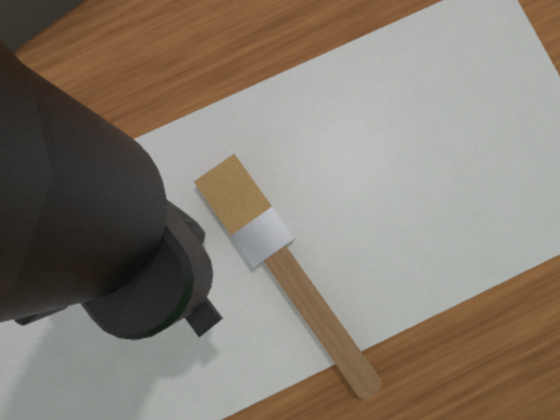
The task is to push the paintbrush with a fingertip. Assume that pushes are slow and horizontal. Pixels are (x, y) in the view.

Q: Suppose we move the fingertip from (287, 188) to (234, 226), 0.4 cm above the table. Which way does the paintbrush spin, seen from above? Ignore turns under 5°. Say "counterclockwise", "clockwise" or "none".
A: counterclockwise

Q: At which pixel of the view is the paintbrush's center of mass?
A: (280, 261)
